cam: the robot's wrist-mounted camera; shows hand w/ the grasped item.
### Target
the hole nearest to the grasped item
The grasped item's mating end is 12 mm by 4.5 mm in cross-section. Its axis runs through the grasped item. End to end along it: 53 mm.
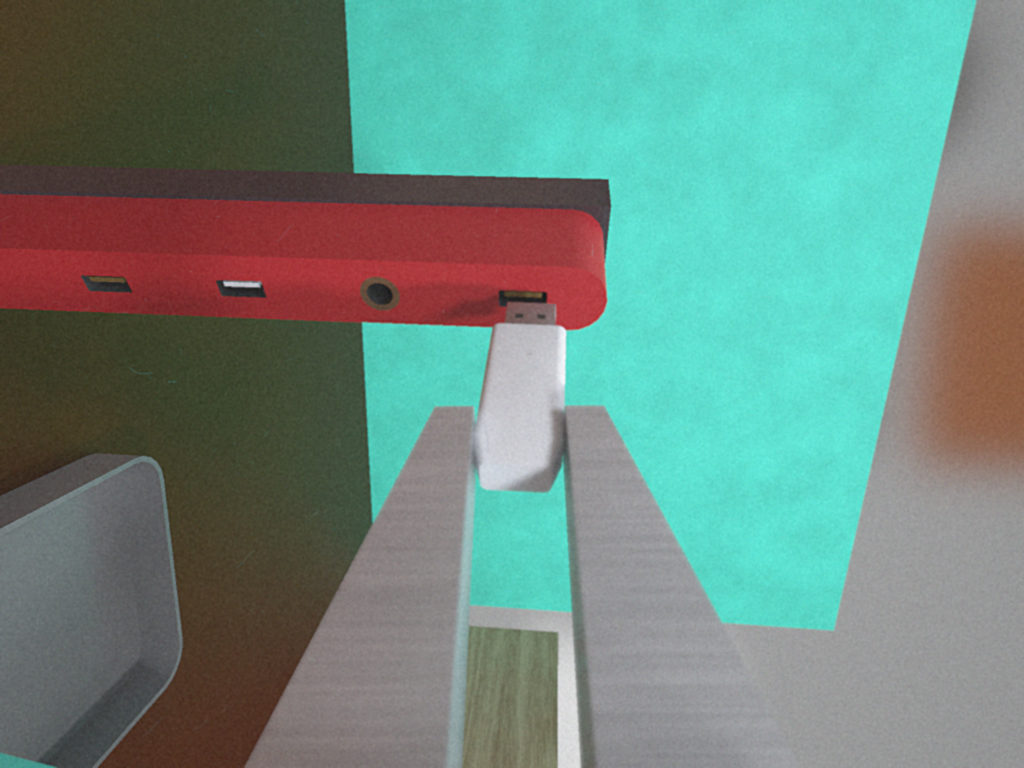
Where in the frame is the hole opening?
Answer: [522, 299]
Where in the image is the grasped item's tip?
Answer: [531, 310]
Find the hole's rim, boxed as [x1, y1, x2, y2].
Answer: [498, 290, 547, 308]
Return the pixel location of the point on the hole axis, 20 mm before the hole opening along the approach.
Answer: [517, 347]
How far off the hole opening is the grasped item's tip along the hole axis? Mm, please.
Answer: 7.8 mm
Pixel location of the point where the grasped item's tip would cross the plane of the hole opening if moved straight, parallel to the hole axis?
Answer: [533, 292]
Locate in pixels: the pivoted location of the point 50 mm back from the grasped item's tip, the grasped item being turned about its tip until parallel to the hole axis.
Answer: [517, 466]
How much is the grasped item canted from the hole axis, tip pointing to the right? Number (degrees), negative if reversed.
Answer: 0
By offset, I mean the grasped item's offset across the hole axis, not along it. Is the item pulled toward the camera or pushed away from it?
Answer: pulled
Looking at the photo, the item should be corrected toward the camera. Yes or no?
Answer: No
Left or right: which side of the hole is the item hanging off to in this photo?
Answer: right
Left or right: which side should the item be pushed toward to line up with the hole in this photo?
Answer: left
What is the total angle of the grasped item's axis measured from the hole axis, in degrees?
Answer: 0 degrees
